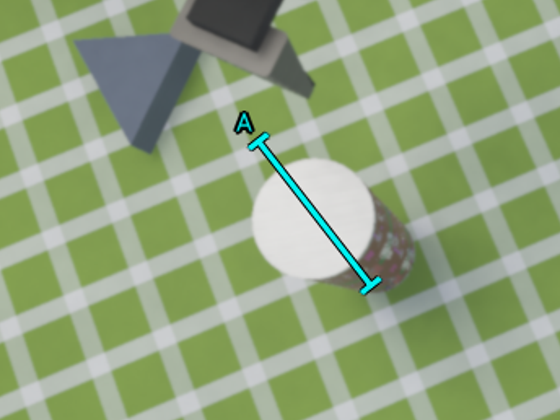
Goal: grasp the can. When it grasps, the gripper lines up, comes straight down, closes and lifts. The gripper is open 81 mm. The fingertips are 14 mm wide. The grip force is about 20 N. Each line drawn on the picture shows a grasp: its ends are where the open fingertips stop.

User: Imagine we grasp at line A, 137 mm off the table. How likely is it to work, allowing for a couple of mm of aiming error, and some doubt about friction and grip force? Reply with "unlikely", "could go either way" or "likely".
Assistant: unlikely
